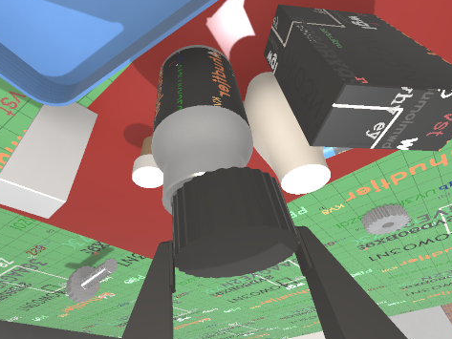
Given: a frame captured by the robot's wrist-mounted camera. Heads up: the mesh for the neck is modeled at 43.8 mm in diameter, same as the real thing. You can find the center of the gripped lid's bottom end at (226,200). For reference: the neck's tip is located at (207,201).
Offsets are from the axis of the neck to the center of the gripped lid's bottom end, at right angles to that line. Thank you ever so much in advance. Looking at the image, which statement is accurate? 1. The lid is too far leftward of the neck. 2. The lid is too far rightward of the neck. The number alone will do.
2
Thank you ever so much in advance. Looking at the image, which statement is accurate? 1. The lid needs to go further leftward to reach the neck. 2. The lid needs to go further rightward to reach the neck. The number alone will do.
1
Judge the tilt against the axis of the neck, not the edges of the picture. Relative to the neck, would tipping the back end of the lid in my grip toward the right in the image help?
No
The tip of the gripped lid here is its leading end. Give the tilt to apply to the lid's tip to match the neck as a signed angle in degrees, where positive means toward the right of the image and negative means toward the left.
+2.5°
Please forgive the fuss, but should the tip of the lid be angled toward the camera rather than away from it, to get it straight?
No
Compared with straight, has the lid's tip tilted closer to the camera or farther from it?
Closer to the camera.
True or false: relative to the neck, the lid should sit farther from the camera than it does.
True
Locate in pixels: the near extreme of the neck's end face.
(203,174)
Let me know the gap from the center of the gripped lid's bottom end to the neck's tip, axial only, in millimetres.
5.0 mm
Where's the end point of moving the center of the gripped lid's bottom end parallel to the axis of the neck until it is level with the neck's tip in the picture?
(224,191)
